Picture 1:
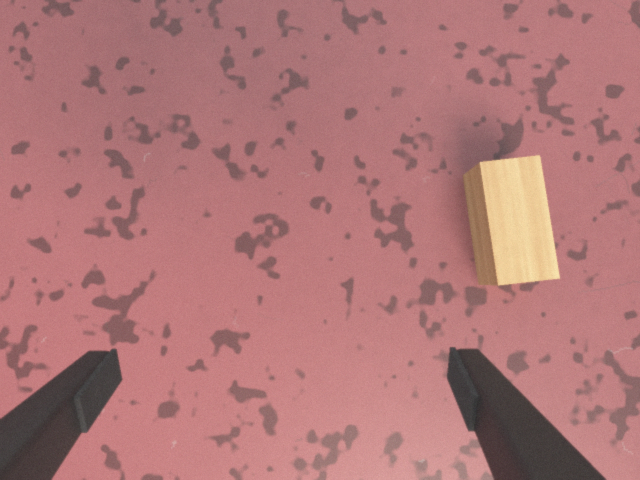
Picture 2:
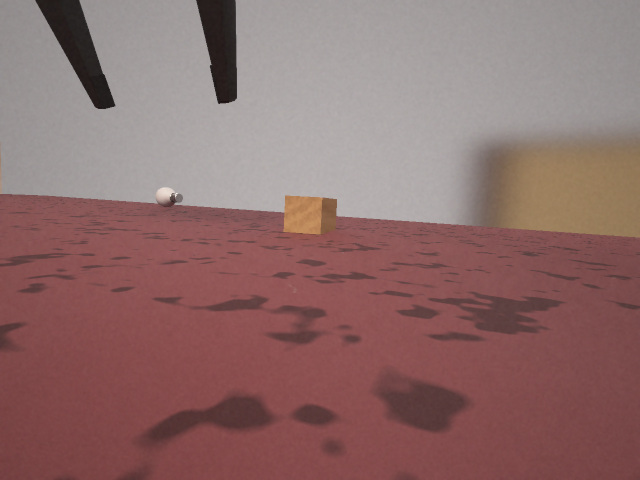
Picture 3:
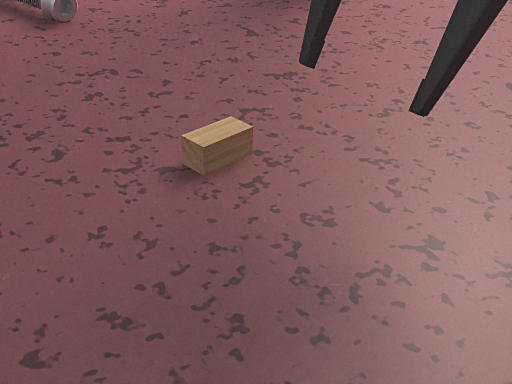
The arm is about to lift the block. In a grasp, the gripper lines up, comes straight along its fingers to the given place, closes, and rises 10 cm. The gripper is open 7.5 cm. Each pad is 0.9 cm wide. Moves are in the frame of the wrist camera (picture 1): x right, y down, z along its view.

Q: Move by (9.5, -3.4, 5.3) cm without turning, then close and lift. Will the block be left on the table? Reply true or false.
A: false

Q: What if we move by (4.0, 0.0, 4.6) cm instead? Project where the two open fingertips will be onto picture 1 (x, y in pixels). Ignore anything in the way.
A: (301, 326) and (529, 324)

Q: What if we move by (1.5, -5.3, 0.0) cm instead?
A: (184, 133) and (512, 129)

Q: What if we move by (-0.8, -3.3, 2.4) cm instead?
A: (130, 222) and (396, 220)
